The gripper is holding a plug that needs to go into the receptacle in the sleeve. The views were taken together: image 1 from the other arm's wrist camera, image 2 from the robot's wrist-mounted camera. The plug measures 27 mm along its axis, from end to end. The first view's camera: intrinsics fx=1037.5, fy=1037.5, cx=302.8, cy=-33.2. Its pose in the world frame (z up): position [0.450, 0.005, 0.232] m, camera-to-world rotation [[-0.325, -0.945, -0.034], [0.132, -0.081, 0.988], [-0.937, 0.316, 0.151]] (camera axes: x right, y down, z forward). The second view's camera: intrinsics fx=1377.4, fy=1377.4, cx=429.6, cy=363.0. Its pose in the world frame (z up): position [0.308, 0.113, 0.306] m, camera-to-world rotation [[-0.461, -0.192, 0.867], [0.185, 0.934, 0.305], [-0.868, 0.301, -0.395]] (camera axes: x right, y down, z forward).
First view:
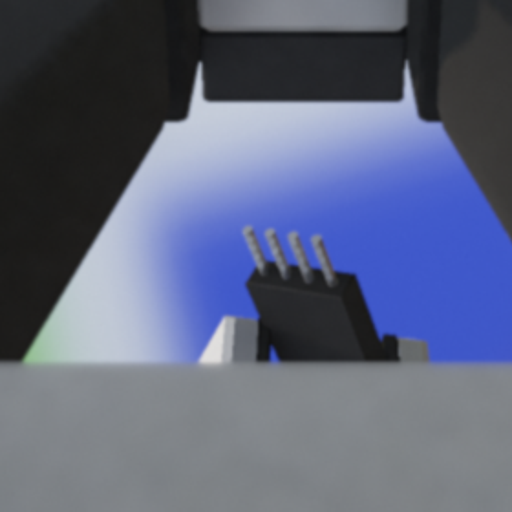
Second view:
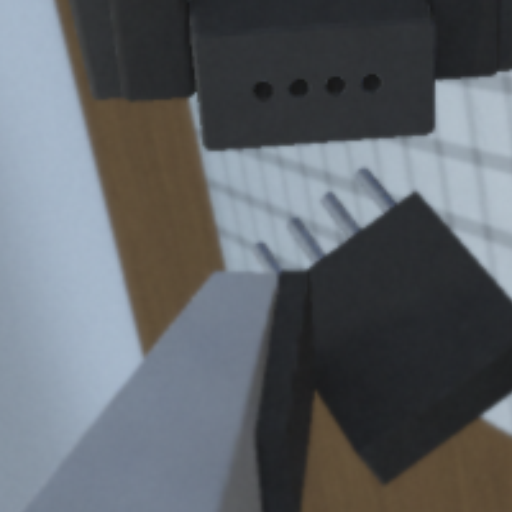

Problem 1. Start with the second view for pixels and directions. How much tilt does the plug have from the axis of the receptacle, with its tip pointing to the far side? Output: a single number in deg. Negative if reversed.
-3
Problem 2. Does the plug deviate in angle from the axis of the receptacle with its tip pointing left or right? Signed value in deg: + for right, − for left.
-16
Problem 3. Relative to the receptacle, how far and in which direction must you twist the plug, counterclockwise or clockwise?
Twist it 27° clockwise.
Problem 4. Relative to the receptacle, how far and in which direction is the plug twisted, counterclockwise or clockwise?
It's twisted 27° counterclockwise.
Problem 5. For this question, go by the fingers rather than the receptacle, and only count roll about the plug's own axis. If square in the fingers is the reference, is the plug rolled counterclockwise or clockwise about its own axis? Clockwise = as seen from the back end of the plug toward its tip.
counterclockwise
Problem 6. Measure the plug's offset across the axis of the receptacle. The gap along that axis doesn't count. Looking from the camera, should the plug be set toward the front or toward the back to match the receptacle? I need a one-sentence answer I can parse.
It should be set toward the back.
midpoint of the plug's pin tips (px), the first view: (281, 233)
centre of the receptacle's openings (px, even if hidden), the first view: (303, 74)
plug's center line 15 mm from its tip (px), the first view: (313, 314)
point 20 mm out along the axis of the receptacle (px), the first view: (303, 205)
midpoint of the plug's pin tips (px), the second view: (311, 212)
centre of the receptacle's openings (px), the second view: (318, 87)
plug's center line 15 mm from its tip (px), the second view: (386, 312)
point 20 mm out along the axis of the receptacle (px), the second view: (340, 196)
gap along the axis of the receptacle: 24 mm
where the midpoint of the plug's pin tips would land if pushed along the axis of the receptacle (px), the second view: (287, 79)
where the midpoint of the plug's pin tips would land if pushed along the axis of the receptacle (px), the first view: (279, 79)
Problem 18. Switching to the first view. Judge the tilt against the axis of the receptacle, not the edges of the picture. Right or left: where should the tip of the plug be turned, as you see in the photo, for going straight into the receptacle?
right
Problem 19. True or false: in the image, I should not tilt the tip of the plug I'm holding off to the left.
True
